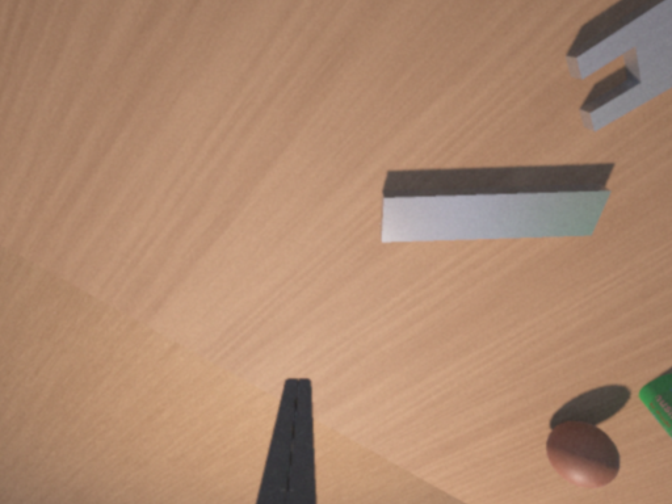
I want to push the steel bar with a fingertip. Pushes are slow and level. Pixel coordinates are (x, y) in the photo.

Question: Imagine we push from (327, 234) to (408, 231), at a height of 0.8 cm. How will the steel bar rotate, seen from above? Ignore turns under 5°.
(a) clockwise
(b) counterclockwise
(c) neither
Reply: c
